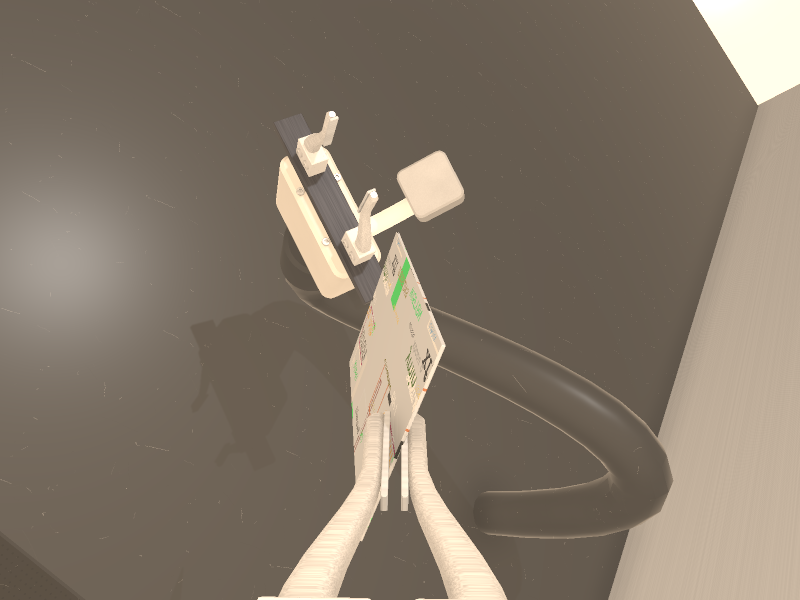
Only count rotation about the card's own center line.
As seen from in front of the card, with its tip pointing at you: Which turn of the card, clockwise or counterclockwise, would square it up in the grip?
clockwise
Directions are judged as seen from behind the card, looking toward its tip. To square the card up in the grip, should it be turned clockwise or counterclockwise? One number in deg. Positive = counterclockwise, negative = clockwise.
19
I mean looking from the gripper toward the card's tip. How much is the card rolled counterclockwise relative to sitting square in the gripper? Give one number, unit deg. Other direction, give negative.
-19
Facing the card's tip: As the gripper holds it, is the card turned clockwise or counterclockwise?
counterclockwise
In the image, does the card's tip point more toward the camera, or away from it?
away
